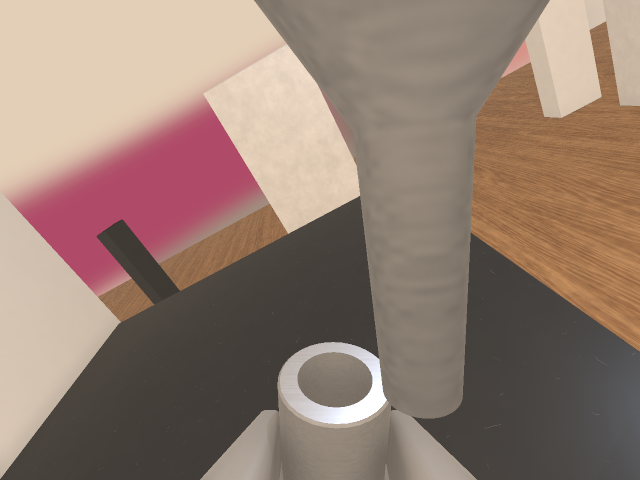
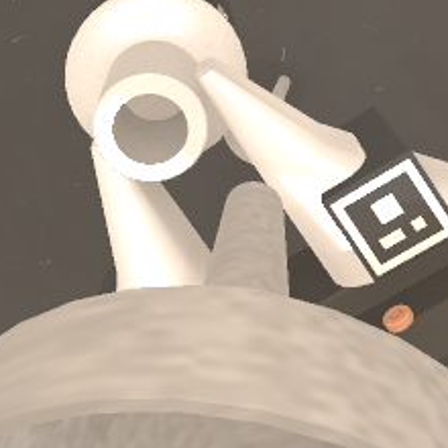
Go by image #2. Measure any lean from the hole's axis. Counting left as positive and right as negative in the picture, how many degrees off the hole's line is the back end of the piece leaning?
8°
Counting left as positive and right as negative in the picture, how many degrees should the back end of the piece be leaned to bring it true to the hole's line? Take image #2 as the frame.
-8°
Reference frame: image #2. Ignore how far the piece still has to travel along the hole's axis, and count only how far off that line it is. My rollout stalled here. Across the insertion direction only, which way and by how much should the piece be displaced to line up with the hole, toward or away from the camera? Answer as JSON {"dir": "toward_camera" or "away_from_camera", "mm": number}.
{"dir": "toward_camera", "mm": 8.5}
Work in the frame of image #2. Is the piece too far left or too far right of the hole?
right
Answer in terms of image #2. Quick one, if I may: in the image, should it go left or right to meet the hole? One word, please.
left
